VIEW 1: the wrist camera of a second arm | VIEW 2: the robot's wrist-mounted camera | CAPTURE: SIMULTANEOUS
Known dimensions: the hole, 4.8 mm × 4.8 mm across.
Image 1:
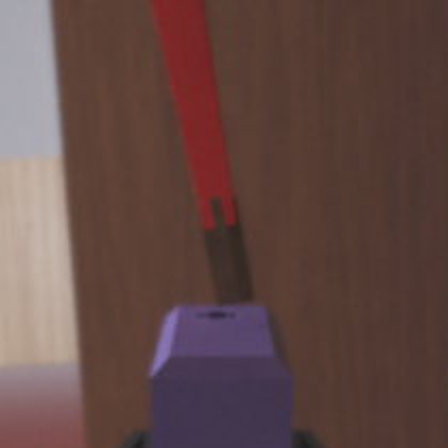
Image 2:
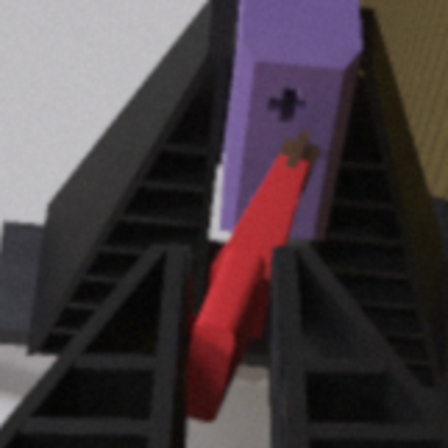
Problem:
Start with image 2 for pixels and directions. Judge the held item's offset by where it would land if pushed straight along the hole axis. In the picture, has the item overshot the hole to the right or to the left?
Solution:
It has overshot to the right.
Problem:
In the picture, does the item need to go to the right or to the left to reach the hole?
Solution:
It needs to go to the left.
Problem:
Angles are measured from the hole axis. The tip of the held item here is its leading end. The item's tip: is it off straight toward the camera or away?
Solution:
Away, by 16°.
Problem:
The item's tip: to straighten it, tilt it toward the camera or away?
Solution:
Toward, by 16°.
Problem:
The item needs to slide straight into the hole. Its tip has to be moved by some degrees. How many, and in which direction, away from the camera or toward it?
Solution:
16 degrees, toward the camera.
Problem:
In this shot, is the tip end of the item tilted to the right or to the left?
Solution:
It's tilted to the right.
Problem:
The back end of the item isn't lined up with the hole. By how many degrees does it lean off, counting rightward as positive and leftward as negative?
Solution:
-9°
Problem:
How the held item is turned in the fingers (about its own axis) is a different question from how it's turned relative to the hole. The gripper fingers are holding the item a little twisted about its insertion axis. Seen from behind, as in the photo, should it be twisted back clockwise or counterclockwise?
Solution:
Counterclockwise
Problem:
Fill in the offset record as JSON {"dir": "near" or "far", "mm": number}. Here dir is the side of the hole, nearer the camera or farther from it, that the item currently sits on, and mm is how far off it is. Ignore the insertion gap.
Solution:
{"dir": "far", "mm": 4.3}
